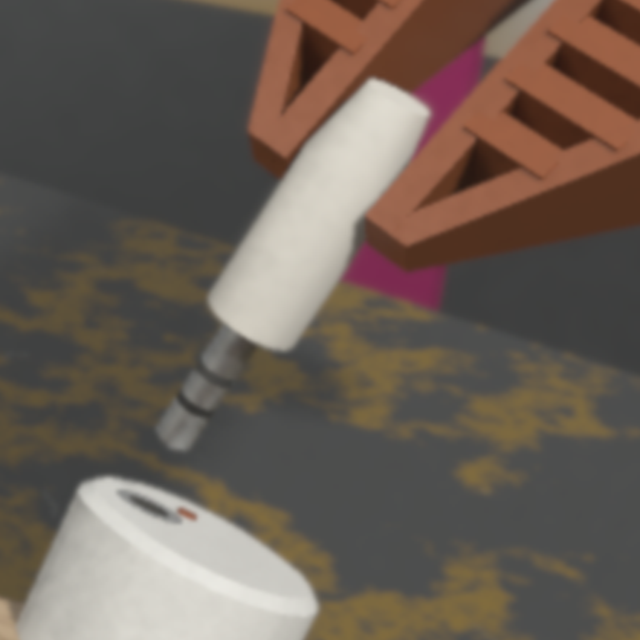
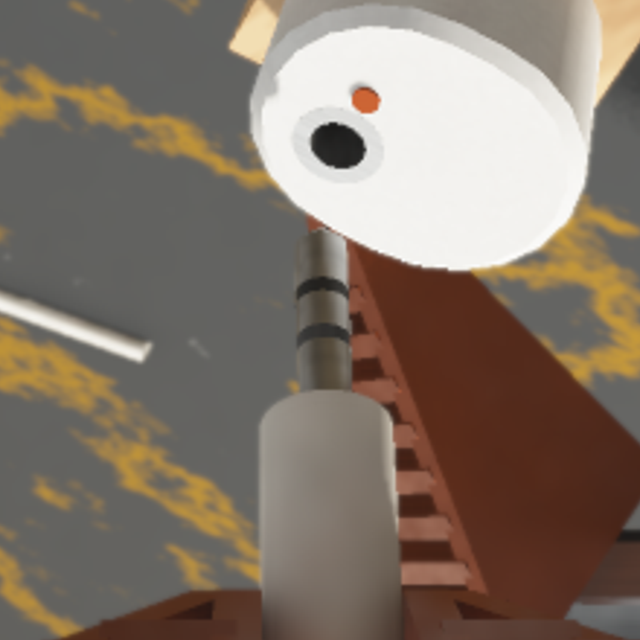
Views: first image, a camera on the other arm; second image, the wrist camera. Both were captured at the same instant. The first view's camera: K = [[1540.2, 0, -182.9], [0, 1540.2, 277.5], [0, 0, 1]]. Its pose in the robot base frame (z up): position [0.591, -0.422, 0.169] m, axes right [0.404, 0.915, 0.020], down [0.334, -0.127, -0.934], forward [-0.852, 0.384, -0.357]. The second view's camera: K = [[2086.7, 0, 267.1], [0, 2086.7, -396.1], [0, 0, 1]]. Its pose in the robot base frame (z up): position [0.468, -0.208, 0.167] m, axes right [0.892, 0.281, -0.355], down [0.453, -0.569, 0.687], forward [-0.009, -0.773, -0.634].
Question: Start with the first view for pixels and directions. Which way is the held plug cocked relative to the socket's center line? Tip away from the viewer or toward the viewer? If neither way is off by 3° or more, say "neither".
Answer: away
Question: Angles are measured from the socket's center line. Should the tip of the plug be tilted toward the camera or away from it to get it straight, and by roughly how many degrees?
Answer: Toward the camera, 16°
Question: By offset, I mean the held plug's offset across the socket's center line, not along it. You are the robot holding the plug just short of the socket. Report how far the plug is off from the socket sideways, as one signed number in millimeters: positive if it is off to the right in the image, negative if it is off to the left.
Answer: -0.8 mm
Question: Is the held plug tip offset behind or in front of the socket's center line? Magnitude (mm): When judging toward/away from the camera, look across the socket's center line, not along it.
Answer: in front, 2.4 mm
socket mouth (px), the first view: (149, 506)
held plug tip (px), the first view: (170, 441)
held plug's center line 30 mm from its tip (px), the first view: (353, 166)
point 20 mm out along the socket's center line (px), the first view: (240, 311)
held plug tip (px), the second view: (320, 240)
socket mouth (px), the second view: (337, 145)
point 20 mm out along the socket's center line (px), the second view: (277, 352)
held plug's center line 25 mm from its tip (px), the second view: (331, 600)
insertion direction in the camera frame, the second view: [0.22, -0.41, 0.89]
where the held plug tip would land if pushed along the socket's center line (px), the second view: (339, 174)
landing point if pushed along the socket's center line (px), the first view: (139, 508)
